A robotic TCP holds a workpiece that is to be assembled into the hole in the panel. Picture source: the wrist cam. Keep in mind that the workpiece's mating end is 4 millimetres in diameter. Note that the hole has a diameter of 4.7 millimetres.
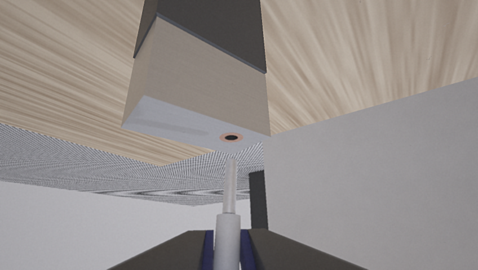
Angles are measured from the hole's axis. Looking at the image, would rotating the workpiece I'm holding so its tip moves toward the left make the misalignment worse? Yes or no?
No

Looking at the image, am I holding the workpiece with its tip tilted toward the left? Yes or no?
No

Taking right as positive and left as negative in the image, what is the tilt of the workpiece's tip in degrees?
3°

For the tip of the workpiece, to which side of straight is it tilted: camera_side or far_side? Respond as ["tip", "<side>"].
["tip", "far_side"]

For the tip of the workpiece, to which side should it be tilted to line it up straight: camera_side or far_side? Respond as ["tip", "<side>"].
["tip", "camera_side"]

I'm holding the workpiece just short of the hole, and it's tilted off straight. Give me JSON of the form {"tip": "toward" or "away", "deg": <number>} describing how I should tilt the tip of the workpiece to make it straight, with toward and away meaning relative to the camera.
{"tip": "toward", "deg": 5}
